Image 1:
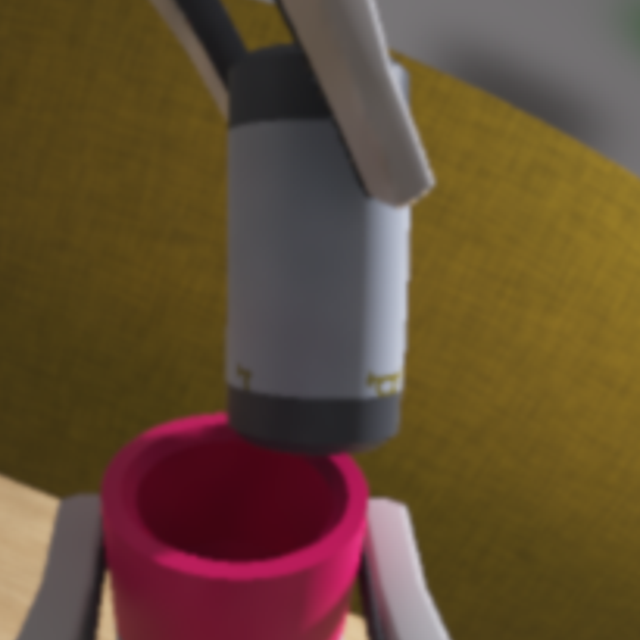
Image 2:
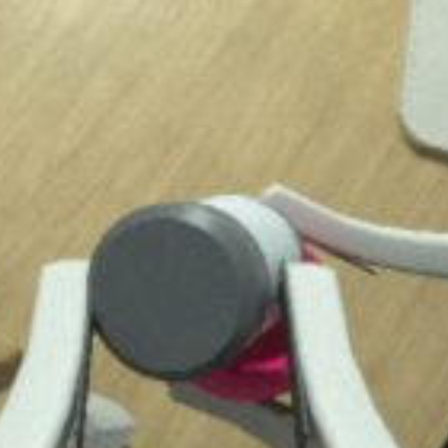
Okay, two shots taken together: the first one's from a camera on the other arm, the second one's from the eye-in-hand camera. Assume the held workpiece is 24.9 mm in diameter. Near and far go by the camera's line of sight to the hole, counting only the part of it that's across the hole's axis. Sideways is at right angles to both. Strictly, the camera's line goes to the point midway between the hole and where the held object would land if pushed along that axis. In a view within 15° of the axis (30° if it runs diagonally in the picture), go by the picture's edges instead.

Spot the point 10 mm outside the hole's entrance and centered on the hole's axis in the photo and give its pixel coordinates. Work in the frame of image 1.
[237, 424]
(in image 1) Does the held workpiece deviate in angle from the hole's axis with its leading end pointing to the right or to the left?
right
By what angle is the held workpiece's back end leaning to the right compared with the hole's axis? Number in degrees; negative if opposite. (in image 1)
-2
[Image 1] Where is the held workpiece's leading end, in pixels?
[312, 435]
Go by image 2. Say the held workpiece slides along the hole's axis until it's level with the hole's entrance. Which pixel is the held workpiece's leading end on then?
[244, 257]
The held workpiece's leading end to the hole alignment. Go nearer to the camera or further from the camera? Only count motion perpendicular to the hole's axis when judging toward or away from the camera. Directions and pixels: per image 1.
nearer
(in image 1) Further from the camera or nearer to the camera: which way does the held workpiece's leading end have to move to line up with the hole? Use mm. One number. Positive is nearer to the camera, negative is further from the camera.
+8.5
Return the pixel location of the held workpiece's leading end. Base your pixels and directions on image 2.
[246, 261]
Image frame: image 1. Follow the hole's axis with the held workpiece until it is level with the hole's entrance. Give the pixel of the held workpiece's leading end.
[310, 456]
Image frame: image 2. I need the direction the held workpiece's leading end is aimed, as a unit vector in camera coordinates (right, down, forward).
[0.31, -0.08, 0.95]
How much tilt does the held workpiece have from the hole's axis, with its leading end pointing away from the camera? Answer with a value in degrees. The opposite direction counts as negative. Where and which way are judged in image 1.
-19
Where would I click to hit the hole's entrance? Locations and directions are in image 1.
[235, 484]
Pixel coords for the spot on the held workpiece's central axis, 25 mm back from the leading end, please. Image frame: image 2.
[216, 274]
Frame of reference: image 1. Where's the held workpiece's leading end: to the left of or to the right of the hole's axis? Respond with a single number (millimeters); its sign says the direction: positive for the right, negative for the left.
+10.4
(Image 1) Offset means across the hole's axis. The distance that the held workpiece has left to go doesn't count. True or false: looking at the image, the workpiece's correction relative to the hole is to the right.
False
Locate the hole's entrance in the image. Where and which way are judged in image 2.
[251, 319]
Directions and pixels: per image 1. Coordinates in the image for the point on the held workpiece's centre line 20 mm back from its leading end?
[316, 297]
